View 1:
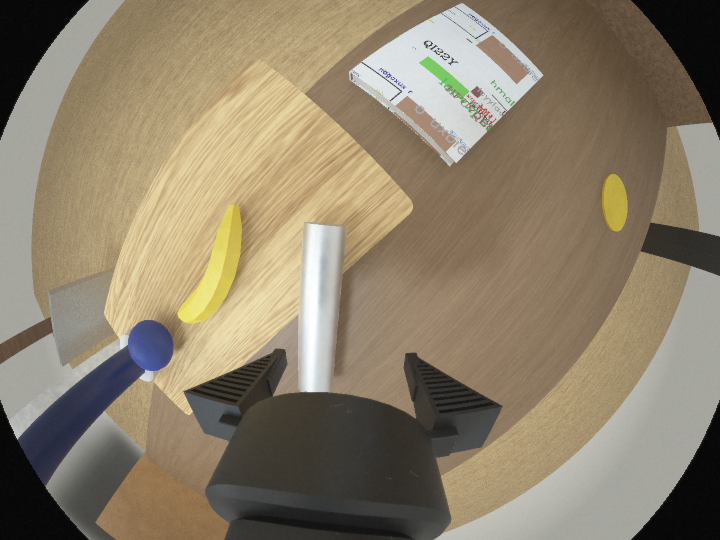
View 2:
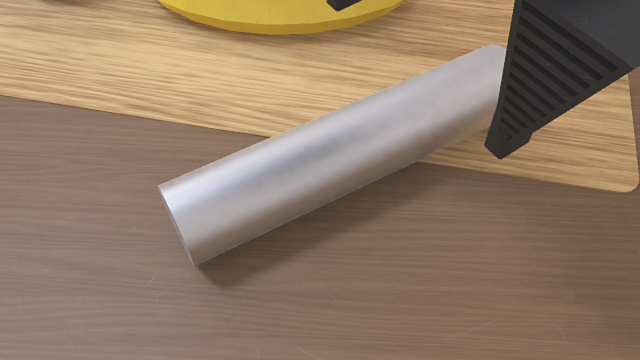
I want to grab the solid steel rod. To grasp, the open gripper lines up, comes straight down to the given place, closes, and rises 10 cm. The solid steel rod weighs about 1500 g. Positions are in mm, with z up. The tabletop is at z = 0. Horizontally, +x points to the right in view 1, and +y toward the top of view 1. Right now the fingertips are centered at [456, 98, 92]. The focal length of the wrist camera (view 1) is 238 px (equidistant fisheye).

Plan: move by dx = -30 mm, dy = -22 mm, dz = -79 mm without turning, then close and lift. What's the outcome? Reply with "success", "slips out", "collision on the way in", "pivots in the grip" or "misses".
pivots in the grip

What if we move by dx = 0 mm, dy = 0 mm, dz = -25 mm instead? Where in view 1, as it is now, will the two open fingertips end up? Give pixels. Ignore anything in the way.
[295, 338] and [399, 341]

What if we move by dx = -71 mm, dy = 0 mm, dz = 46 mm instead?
[166, 379] and [275, 406]

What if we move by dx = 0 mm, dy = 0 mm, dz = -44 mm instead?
[301, 327] and [395, 330]

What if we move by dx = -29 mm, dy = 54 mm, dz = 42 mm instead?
[195, 301] and [359, 310]
